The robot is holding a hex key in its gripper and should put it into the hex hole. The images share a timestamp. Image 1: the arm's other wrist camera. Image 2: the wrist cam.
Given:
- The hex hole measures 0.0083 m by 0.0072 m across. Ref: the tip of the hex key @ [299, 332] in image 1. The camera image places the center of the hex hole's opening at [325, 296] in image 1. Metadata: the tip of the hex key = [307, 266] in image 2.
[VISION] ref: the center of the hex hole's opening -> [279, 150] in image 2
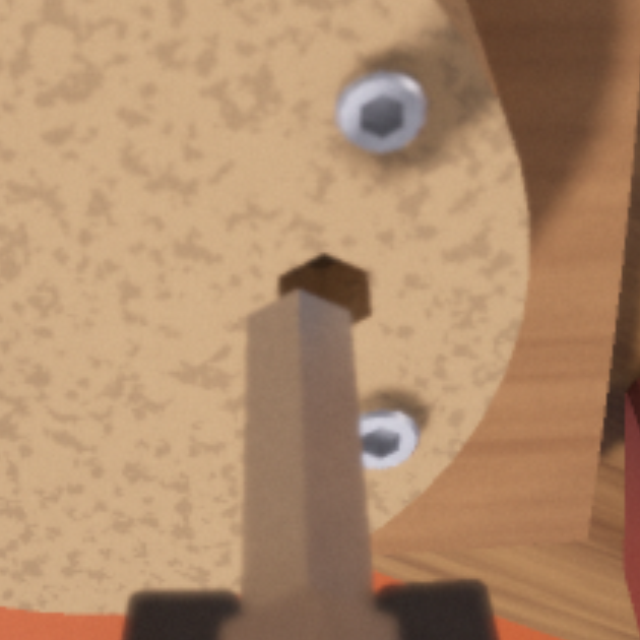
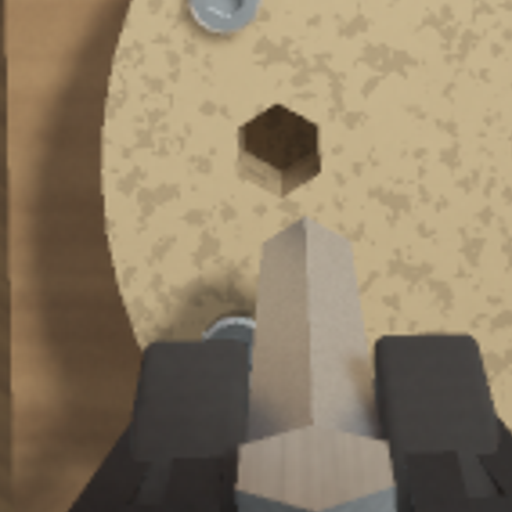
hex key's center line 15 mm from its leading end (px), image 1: [304, 485]
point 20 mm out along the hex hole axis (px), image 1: [335, 473]
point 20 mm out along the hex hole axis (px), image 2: [276, 215]
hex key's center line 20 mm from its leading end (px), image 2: [311, 374]
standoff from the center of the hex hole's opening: 12.4 mm
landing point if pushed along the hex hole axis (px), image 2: [305, 220]
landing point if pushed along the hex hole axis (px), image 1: [295, 232]
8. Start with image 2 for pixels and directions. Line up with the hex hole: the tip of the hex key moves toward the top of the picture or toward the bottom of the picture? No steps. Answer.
up
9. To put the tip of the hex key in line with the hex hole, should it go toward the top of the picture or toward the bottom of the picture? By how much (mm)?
up, 6.0 mm
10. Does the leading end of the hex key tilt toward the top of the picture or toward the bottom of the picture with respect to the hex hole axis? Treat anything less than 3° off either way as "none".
none
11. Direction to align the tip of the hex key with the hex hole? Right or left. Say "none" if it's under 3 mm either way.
none
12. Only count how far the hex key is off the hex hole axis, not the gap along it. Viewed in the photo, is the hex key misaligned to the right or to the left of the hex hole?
Right
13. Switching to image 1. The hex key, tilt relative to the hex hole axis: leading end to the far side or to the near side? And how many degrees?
0°
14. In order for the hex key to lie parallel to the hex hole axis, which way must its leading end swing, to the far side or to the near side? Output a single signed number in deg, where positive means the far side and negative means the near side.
0
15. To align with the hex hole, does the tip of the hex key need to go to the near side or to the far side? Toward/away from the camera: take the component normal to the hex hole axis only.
far side
